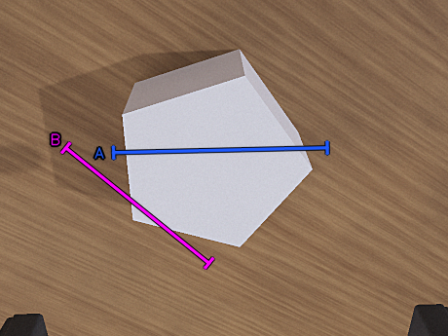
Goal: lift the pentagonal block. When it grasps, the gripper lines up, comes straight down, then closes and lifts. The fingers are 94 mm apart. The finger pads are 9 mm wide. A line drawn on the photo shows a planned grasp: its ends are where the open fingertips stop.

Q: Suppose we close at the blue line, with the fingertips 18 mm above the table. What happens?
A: It's held firmly, and lifts cleanly.
